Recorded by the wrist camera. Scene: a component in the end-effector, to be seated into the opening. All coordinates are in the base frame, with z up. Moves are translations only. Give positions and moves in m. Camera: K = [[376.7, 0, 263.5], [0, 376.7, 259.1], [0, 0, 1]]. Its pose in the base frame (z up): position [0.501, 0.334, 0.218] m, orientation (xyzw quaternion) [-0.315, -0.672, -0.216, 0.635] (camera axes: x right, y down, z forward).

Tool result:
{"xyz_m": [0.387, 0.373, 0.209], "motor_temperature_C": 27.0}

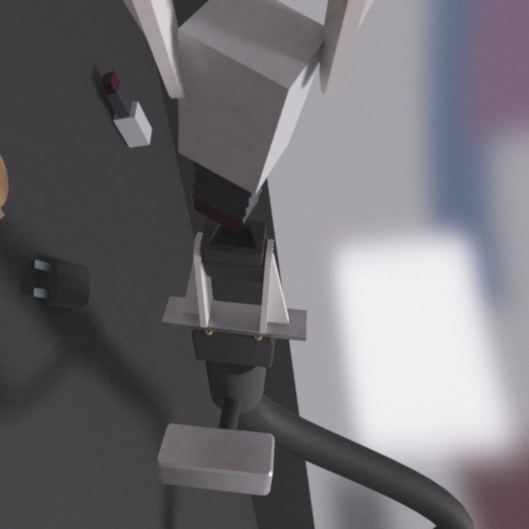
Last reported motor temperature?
27.0 C
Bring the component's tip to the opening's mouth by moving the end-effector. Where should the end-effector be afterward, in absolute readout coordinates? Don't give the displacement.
[0.378, 0.395, 0.209]
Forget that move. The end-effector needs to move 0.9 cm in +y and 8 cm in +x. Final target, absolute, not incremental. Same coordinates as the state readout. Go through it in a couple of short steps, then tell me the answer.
Now at [0.387, 0.373, 0.209]
Move by [0.080, 0.009, 0.000]
x: 0.387 + 0.080 = 0.467
y: 0.373 + 0.009 = 0.382
z: 0.209 + 0.000 = 0.209
Answer: [0.467, 0.382, 0.209]
